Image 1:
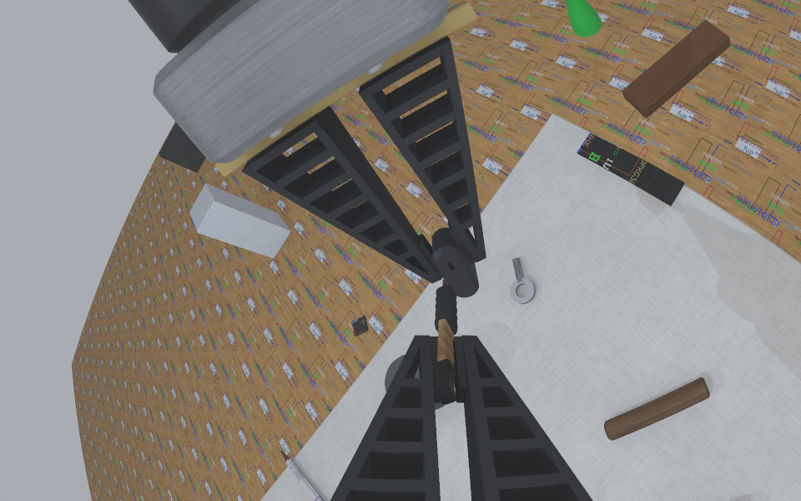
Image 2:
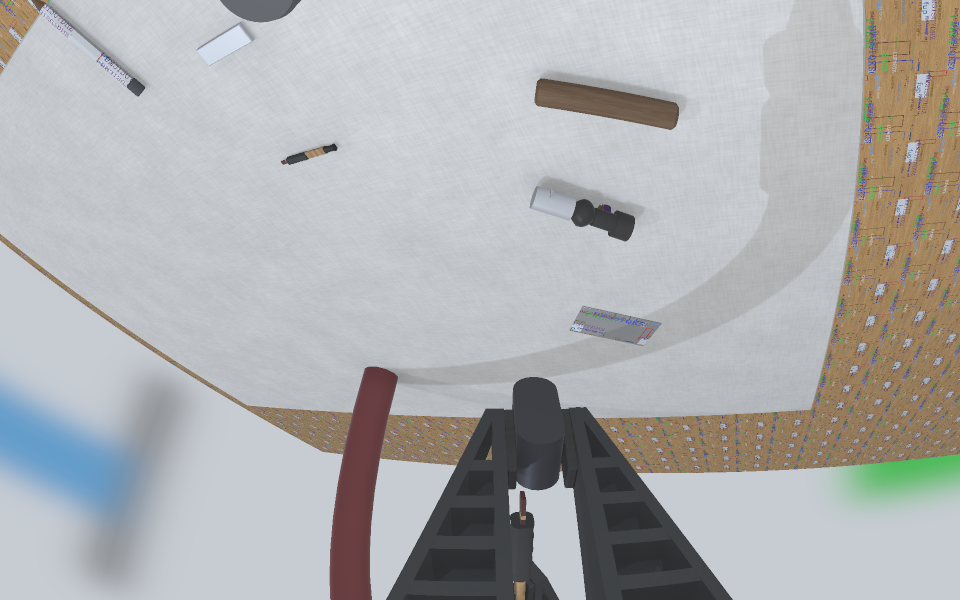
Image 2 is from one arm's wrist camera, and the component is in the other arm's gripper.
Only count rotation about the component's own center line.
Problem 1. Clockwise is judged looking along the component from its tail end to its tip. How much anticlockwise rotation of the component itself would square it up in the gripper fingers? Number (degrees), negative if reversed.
-28
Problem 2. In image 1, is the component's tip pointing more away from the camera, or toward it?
Away
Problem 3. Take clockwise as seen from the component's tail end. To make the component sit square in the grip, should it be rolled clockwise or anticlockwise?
Clockwise
